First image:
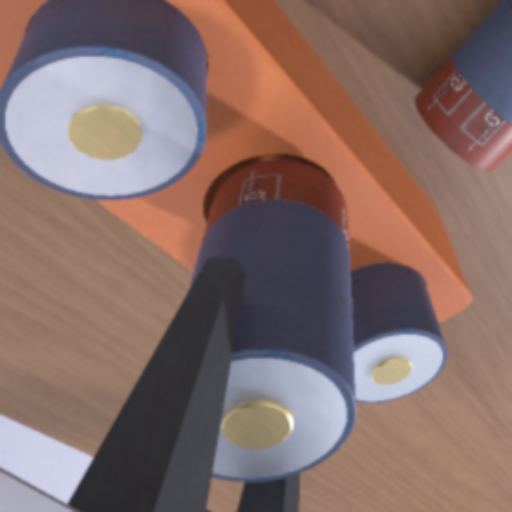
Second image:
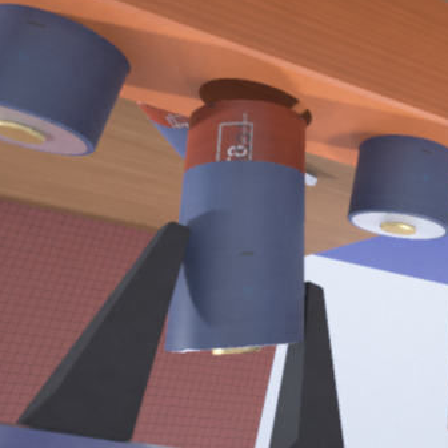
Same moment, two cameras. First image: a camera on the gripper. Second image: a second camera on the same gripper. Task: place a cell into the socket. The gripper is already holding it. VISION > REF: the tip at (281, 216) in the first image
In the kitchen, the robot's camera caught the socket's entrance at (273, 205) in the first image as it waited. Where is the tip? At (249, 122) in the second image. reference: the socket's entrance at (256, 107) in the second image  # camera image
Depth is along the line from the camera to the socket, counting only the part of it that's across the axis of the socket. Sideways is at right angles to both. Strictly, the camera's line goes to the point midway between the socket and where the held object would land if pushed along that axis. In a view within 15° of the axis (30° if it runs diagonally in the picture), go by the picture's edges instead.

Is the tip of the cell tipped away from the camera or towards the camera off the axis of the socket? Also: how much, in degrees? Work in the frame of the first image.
8.7 degrees away
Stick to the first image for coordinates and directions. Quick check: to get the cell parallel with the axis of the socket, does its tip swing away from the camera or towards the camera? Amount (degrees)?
8.7 degrees towards
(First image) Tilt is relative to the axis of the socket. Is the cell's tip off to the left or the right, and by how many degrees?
The right, 7.5°
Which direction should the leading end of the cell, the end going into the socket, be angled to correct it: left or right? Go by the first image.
left
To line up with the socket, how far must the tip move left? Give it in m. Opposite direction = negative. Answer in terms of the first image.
0.002
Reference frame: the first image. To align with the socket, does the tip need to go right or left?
left
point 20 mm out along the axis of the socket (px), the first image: (279, 262)
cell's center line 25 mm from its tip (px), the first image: (273, 282)
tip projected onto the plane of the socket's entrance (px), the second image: (253, 109)
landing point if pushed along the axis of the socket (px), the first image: (279, 204)
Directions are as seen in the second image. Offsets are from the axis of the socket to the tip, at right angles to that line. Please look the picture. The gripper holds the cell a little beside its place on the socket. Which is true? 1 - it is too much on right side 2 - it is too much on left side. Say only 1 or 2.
2
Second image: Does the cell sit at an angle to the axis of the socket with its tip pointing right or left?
left
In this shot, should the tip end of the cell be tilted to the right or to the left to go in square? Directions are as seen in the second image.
It should be tilted to the right.
